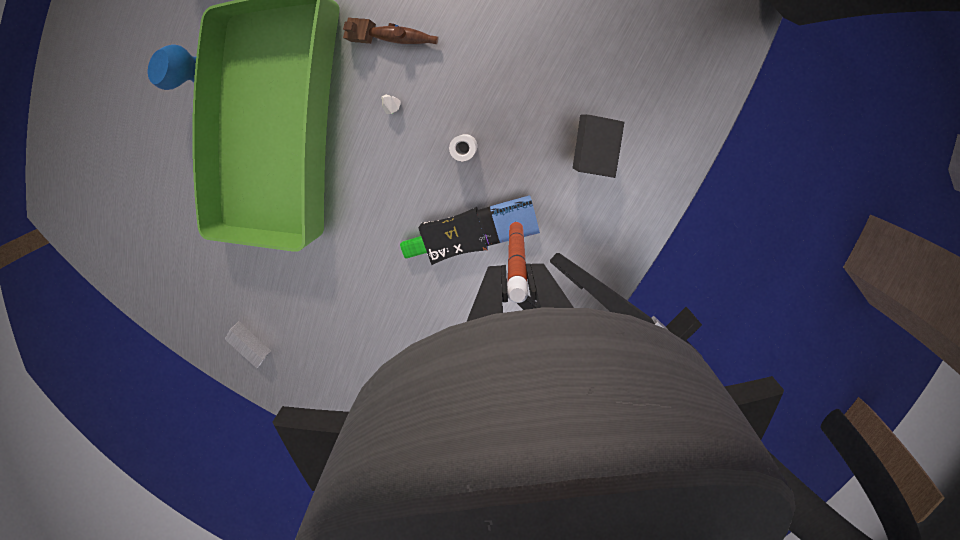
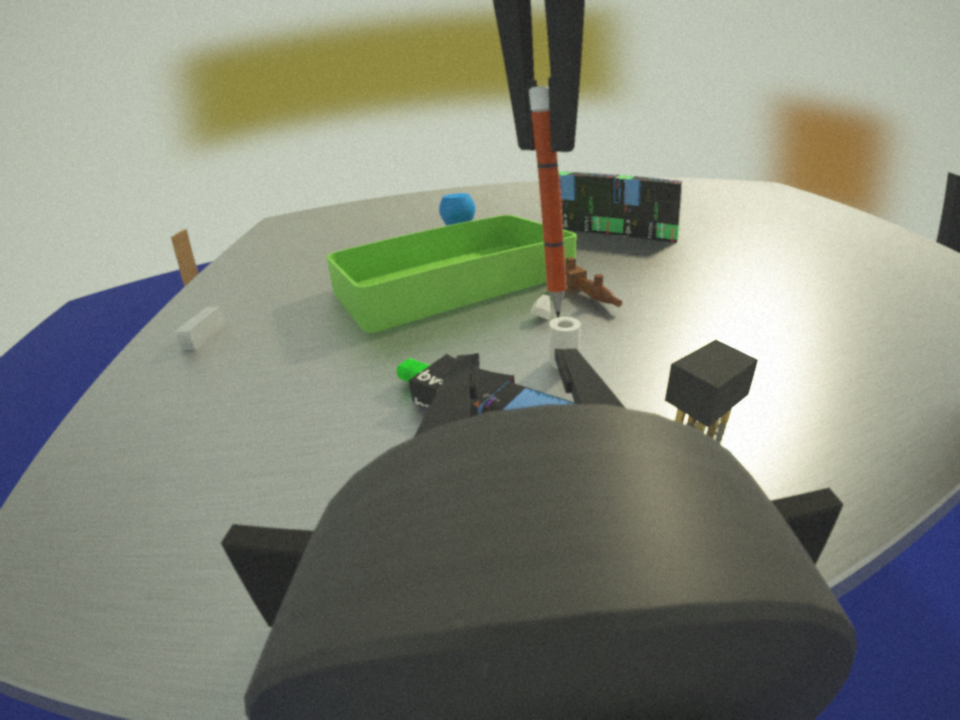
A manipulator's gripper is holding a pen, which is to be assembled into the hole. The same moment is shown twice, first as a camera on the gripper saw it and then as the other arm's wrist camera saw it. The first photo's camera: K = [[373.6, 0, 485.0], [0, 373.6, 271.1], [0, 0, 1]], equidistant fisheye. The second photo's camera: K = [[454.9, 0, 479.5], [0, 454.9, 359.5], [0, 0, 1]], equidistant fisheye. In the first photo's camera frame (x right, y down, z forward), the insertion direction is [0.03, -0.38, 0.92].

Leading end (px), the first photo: (516, 221)
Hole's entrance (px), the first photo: (462, 148)
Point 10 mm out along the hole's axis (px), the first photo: (460, 149)
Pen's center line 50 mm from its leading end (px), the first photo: (516, 253)
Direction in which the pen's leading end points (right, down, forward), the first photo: [0.07, -0.42, 0.91]
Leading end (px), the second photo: (558, 317)
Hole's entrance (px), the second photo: (565, 323)
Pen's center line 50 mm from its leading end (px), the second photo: (550, 197)
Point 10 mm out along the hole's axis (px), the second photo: (565, 307)
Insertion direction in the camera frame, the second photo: [0.07, 0.86, 0.51]
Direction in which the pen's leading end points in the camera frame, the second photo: [0.12, 0.86, 0.49]
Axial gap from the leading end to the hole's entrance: 29.0 mm
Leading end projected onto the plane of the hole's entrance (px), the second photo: (557, 376)
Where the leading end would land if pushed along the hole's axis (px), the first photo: (513, 210)

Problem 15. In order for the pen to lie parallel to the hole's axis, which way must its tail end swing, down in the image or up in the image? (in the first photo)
Up

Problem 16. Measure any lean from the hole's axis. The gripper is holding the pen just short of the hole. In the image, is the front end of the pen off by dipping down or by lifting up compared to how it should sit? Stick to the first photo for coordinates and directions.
up

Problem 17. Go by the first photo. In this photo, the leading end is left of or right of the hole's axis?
Right

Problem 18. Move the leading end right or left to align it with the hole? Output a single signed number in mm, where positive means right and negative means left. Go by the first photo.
-33.9

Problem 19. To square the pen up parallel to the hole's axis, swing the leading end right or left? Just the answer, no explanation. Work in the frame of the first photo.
Left

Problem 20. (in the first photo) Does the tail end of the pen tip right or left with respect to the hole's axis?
Left

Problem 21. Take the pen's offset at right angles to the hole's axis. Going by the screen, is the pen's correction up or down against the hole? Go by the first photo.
The correction is up on the screen.

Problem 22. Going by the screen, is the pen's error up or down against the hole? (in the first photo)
The error is down on the screen.

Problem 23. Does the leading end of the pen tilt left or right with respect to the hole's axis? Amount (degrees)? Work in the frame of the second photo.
Right, 3.2°

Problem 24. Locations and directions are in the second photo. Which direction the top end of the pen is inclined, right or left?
It is inclined to the left.
